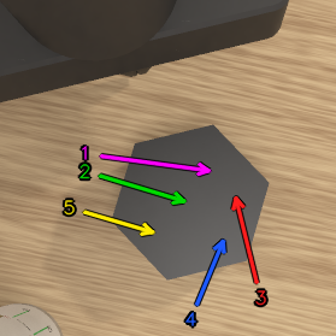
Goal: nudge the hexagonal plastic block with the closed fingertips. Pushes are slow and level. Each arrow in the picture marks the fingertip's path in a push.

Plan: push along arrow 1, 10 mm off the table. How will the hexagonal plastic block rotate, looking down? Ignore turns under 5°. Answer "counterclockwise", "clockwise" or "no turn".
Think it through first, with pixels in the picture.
The push goes from (101, 156) to (208, 170).
In the picture, it goes mostly right.
The center of mass is at (191, 204).
The push's line passes above the center of mass.
Pushing right, above the center of mass, turns it clockwise.
Answer: clockwise
